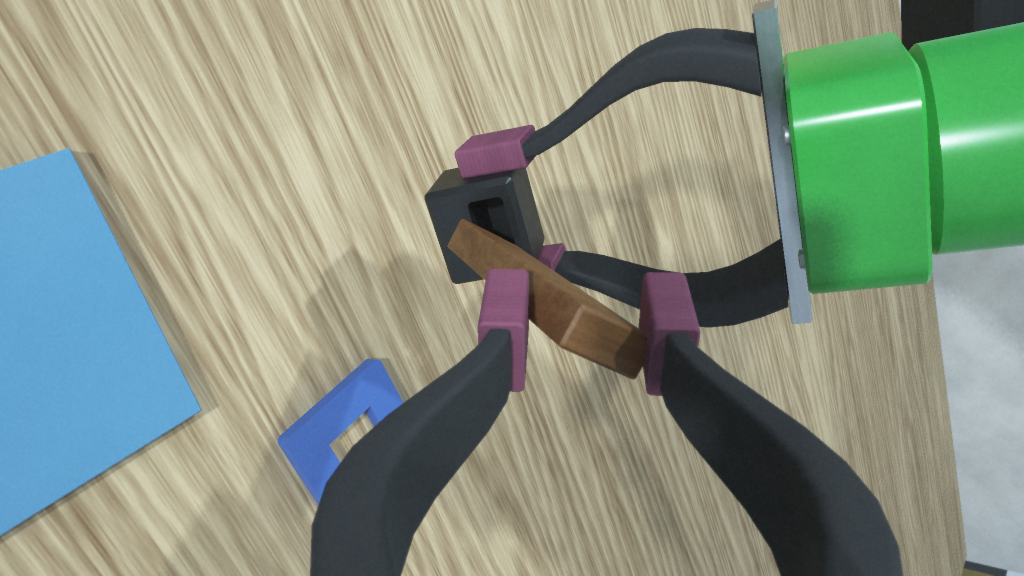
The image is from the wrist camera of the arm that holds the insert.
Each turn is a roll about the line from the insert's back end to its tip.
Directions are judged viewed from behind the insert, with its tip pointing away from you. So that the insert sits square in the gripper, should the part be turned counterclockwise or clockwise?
Counterclockwise
